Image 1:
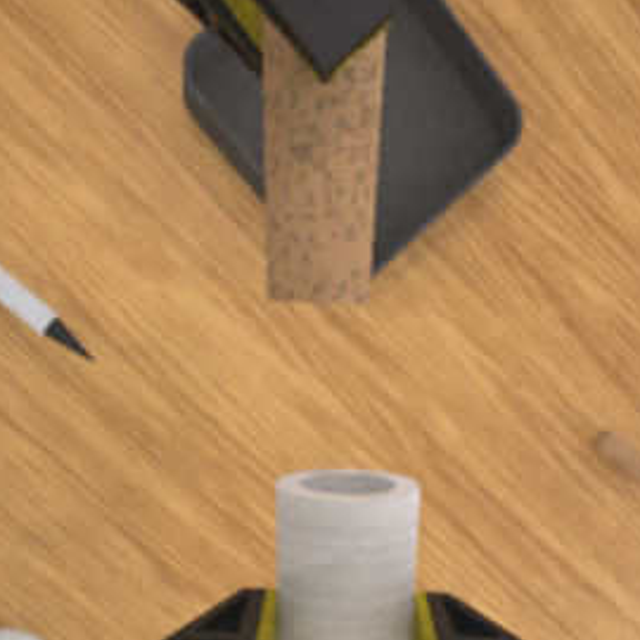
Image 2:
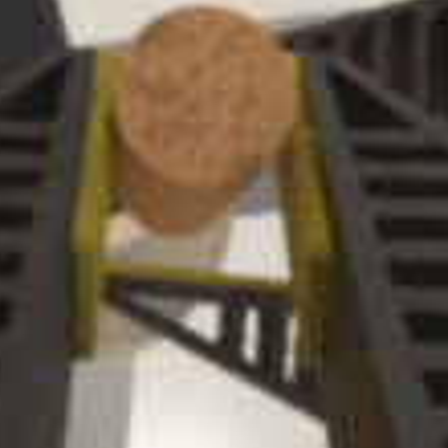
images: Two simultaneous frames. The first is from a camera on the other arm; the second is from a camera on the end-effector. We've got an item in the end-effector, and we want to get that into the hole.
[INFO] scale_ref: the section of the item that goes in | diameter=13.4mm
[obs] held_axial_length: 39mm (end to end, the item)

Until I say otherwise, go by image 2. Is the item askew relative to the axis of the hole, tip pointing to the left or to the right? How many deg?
left, 1 degree

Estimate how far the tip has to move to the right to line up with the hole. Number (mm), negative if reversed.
-9

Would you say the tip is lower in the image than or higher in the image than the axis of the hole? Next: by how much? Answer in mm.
lower, 5 mm

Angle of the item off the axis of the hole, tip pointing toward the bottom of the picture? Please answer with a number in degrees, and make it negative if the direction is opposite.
1

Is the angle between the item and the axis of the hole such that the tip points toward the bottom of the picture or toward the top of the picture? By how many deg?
down, 1 degree
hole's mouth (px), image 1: [348, 483]
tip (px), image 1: [317, 302]
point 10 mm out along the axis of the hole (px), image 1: [349, 415]
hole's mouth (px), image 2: [95, 163]
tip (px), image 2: [175, 176]
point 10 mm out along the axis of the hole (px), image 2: [93, 149]
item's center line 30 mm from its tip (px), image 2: [196, 117]
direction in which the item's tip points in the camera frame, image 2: [-0.05, 0.32, 0.94]
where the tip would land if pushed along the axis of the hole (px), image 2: [168, 208]
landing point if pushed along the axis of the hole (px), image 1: [315, 498]
